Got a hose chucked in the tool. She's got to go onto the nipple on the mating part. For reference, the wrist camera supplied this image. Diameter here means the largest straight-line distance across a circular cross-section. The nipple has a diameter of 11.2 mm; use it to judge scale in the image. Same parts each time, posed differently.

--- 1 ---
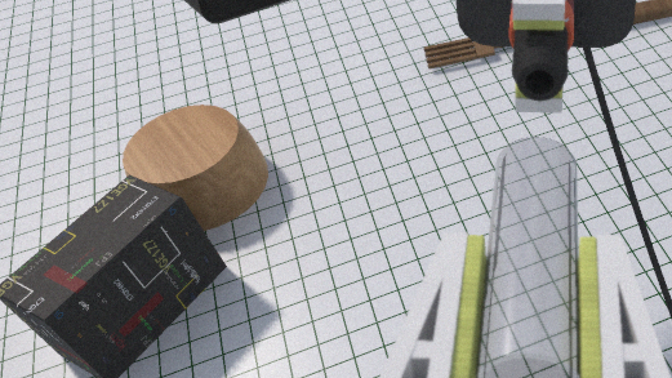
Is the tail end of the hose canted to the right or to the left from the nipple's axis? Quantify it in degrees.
0°

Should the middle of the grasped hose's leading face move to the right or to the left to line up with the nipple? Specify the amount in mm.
0.0 mm

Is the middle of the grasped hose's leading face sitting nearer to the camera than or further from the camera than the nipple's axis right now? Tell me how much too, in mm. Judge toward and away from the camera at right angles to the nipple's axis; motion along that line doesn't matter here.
0.0 mm

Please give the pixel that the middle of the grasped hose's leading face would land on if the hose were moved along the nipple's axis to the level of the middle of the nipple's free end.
[539, 82]

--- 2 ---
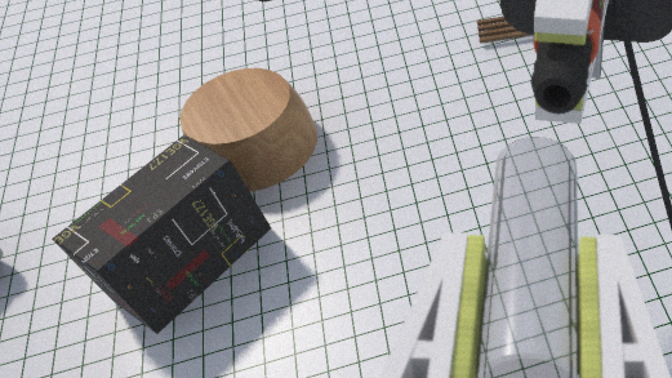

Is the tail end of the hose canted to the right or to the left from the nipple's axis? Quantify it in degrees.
Right, 5°

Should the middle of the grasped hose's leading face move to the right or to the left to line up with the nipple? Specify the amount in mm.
Right, 1.4 mm

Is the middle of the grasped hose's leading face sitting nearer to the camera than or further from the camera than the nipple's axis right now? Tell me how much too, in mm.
Nearer, 3.1 mm

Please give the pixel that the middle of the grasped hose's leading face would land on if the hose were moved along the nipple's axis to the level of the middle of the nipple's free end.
[552, 82]

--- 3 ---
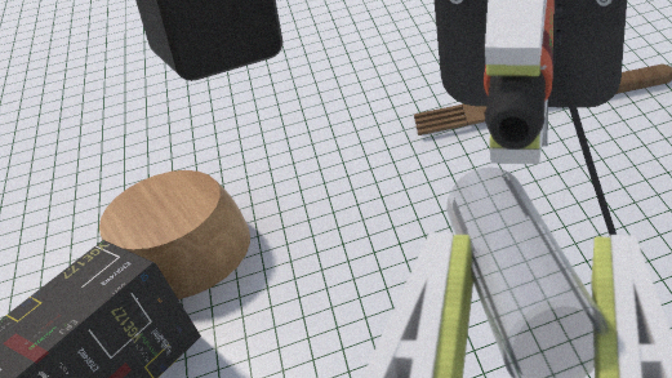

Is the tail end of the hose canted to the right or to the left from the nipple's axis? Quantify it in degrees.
Right, 15°

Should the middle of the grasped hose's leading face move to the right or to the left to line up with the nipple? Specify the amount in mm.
Right, 3.5 mm

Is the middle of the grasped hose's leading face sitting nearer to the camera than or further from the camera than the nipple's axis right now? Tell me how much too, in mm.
Further, 6.8 mm

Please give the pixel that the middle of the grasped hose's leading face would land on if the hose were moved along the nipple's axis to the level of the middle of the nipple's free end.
[491, 158]

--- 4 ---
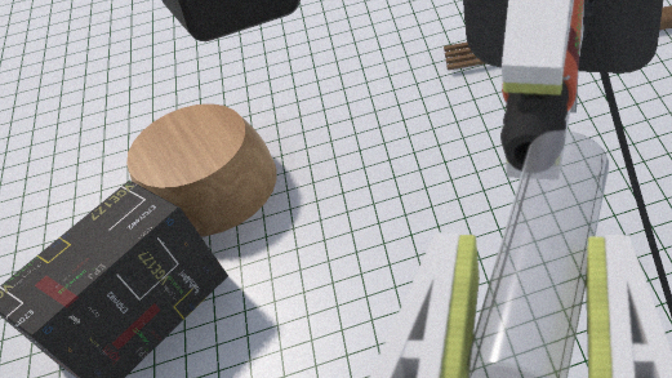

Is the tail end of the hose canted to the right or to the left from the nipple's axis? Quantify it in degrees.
Left, 6°

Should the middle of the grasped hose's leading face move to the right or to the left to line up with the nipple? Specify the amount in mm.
Left, 6.5 mm

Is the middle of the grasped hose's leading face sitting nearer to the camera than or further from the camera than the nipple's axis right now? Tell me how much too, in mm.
Nearer, 0.7 mm

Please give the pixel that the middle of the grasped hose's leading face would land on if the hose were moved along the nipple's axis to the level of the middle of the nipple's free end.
[568, 155]
